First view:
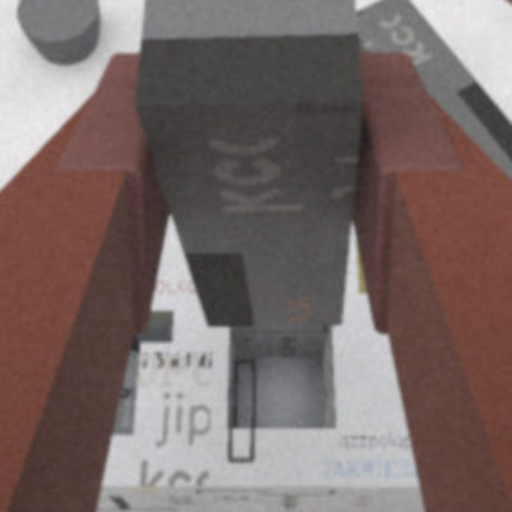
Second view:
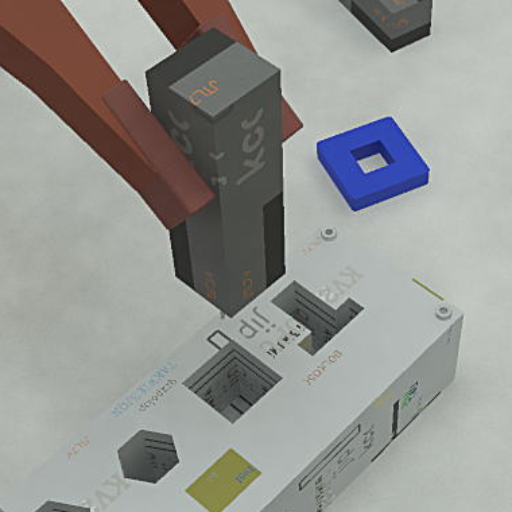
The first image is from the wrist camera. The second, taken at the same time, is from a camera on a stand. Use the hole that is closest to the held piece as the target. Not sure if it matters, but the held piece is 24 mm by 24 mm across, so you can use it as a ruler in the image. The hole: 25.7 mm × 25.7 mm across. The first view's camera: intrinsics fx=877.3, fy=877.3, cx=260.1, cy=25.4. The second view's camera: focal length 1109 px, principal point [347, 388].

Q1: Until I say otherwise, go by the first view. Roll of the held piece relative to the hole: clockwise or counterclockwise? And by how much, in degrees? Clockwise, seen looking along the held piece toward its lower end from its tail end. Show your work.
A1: Across its lower end, its midline runs from [210, 262] to [338, 260]
Matched to the hole, that would run from [210, 262] to [338, 260]
So it's rolled about 0°
=> 0°
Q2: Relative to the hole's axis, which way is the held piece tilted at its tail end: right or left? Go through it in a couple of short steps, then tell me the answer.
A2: Lower end at [274, 261]
50 mm back along its center line: [261, 134]
If it were straight, that would be at [278, 134]
The difference has a component of 17.2 px left
At about 7.14 px/mm, that's 17.2 / 7.14 = 2.4 mm
Its tail end leans asin(2.4 / 50) = 3° that way, so its lower end points right
=> left
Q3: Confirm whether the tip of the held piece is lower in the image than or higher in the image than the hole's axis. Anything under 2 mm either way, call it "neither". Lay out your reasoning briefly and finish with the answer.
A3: Lower end at [274, 261], hole at [281, 371]
Gap along the axis ≈ 62.3 mm
Pushed straight in, it lands at [271, 351]
Its miss has a component of 19.8 px toward the top of the picture
Scale that way ≈ 4.27 px/mm
Offset = 19.8 / 4.27 = 4.6 mm
=> higher
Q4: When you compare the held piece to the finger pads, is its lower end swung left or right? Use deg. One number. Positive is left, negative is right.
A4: -3
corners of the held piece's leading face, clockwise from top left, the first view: [212, 202], [335, 200], [342, 325], [207, 327]
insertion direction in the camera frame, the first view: [0.00, 0.57, 0.82]
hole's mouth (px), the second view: [232, 380]
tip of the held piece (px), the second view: [230, 275]
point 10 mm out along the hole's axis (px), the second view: [229, 365]
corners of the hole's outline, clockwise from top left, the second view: [181, 383], [232, 339], [283, 378], [232, 424]
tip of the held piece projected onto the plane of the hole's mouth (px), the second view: [246, 383]
